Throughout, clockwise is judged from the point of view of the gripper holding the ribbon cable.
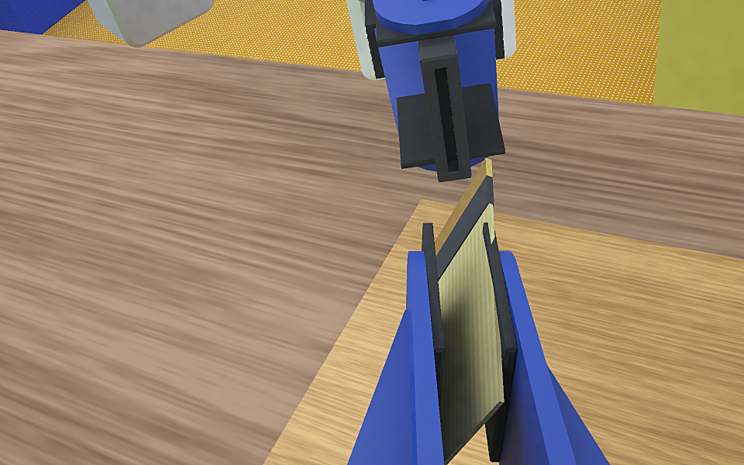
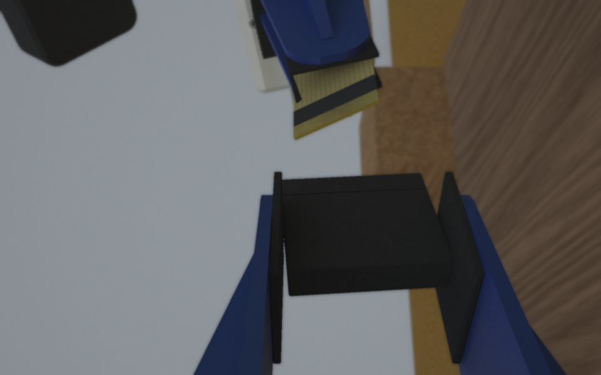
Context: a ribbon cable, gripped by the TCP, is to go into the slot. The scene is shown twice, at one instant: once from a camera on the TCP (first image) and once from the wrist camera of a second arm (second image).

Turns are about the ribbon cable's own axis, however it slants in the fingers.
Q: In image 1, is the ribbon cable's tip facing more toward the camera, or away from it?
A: Away
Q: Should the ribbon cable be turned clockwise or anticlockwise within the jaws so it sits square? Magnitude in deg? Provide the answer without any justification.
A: 20° anticlockwise
